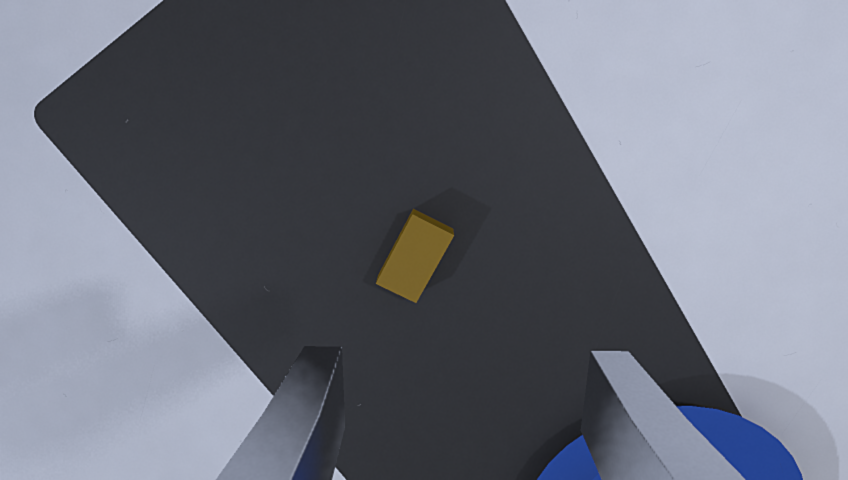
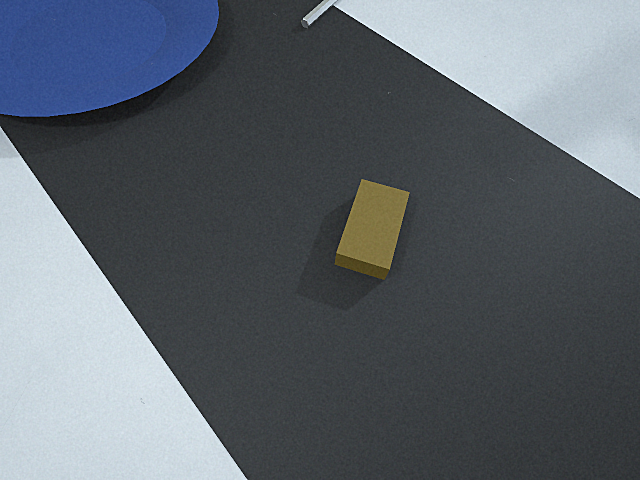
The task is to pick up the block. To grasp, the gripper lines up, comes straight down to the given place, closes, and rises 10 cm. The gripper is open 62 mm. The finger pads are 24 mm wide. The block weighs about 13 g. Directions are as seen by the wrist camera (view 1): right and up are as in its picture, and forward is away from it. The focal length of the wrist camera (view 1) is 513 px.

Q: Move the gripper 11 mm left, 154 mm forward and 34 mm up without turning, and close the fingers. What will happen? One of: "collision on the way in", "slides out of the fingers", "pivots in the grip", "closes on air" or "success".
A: success
